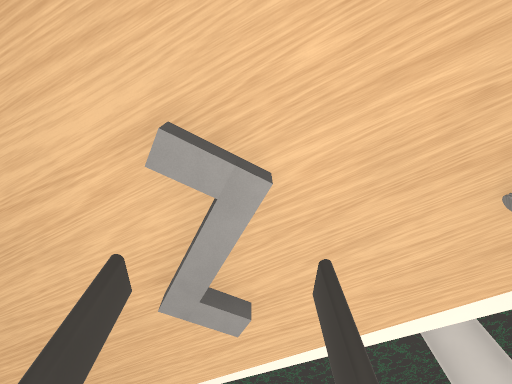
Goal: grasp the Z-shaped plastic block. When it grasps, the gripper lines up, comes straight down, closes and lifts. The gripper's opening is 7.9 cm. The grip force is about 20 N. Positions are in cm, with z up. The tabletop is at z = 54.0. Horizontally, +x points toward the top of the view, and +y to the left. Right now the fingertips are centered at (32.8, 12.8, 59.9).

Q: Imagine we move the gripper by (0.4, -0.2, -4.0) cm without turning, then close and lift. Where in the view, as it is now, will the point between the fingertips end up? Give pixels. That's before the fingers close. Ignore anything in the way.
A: (234, 217)

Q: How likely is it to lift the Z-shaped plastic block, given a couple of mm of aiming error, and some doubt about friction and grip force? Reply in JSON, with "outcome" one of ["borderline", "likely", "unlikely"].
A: {"outcome": "unlikely"}

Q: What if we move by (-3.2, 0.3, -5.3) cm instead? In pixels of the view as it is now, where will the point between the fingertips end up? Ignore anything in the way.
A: (229, 252)

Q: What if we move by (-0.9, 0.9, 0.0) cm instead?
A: (204, 290)
